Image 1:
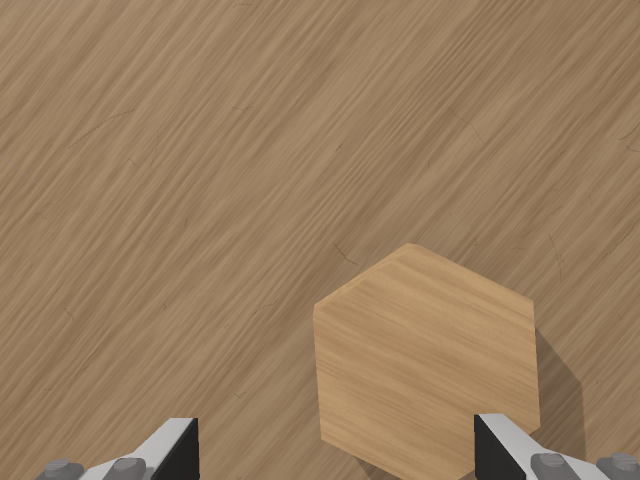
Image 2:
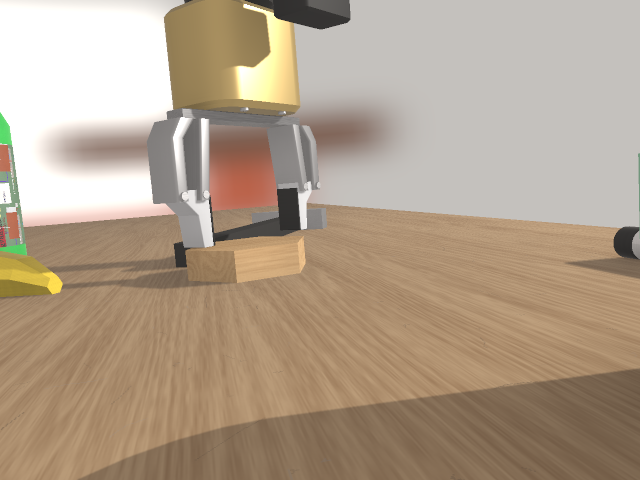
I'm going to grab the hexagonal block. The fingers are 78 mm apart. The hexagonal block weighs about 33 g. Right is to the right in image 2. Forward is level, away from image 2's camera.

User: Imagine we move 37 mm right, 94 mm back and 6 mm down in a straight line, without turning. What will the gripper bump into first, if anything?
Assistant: The hexagonal block
